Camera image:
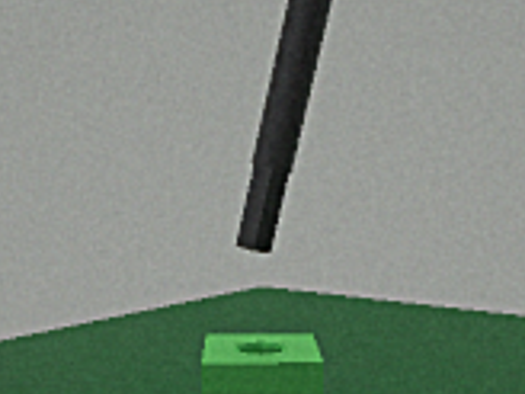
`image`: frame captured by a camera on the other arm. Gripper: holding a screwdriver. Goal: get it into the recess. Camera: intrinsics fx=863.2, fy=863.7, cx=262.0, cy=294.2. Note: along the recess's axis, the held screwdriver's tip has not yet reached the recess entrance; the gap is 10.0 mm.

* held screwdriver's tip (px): (252, 249)
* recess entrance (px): (260, 347)
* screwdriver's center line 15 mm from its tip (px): (281, 126)
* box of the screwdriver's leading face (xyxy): [235, 244, 270, 254]
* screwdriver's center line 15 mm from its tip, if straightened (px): (251, 123)
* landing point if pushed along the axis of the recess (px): (253, 330)

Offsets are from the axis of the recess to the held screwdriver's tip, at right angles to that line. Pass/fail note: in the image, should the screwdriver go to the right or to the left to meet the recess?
To the right

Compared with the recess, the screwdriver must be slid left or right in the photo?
Right

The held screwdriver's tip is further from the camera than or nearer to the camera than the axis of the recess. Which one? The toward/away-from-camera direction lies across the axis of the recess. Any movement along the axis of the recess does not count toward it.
further

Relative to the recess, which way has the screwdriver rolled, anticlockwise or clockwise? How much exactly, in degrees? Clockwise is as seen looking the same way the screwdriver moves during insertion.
Unclear from this view: probably between 22° clockwise and 15° anticlockwise. I'd look again from closer, or from another side.
